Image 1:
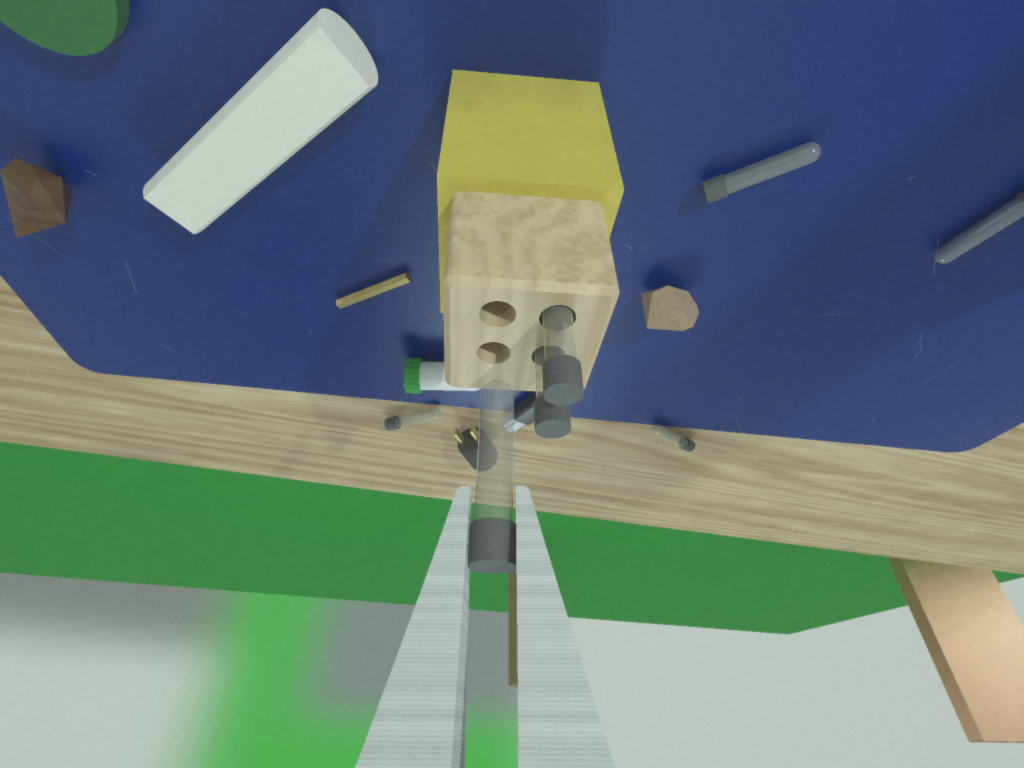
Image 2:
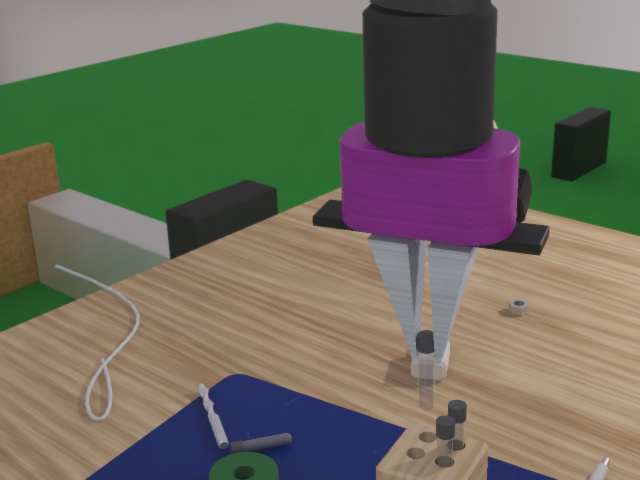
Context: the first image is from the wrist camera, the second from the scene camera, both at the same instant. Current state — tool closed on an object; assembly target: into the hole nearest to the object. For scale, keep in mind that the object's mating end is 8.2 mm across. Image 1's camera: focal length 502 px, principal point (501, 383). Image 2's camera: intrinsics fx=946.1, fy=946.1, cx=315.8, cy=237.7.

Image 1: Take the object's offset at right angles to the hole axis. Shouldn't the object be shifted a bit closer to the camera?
Yes

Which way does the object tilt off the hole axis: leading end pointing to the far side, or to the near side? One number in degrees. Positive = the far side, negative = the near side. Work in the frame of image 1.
-1

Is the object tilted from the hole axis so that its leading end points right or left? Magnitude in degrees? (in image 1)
right, 1°

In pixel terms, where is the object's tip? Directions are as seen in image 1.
(497, 383)

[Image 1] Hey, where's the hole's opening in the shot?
(497, 314)

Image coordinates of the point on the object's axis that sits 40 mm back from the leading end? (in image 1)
(492, 540)

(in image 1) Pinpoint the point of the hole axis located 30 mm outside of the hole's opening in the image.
(496, 406)

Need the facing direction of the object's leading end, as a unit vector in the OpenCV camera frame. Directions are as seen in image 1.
[0.02, -0.81, 0.58]

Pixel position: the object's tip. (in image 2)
(426, 409)

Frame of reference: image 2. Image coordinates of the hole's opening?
(427, 437)

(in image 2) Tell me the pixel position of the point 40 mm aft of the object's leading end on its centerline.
(426, 343)

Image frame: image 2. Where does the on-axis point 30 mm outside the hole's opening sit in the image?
(428, 389)

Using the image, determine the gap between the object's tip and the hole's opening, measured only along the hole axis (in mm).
20 mm

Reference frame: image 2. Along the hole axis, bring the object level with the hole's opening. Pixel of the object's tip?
(425, 440)

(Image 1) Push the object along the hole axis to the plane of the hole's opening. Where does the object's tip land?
(498, 324)
